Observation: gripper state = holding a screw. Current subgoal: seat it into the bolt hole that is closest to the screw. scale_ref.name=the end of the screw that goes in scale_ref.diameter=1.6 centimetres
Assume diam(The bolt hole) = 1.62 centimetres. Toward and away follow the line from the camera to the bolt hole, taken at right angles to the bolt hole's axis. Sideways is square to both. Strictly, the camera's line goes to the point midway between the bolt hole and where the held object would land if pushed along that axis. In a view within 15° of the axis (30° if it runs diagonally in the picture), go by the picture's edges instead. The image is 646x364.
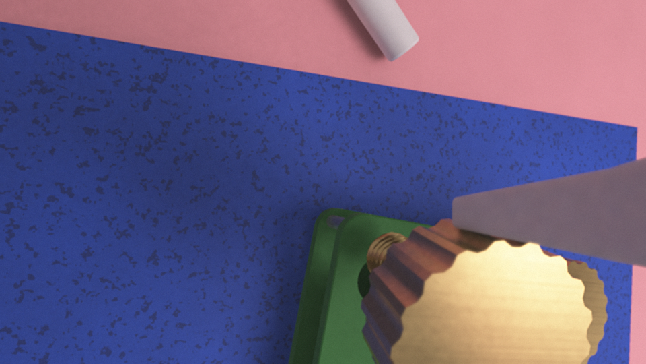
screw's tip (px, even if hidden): (389, 256)
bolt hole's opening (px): (378, 280)
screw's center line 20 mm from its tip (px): (420, 283)
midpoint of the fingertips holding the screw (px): (465, 326)
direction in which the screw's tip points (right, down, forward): [-0.19, -0.12, 0.97]
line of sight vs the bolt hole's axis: 35°
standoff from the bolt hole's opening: 10.6 mm
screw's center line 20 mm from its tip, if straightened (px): (433, 273)
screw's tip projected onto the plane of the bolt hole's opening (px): (372, 249)

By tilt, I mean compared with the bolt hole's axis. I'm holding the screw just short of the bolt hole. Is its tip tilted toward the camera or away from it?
Away from the camera.

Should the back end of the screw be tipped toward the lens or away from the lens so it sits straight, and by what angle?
Away from the lens, 6°

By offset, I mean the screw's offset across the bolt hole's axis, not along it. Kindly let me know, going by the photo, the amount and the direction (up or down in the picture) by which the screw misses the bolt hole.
Up, 8.4 mm

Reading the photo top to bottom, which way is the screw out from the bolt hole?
Toward the top

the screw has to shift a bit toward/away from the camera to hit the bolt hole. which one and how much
away, 7.0 mm

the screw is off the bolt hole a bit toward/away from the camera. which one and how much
toward, 7.0 mm

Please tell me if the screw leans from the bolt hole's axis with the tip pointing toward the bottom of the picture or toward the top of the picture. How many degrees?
10° up

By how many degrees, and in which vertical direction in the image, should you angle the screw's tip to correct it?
10° down
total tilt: 12°
